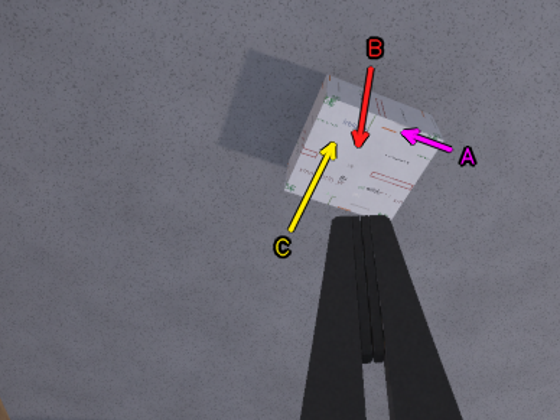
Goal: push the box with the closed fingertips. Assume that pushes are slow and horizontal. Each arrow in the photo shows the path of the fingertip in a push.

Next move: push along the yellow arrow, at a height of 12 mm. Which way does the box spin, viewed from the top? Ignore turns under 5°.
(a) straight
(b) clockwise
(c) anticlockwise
b
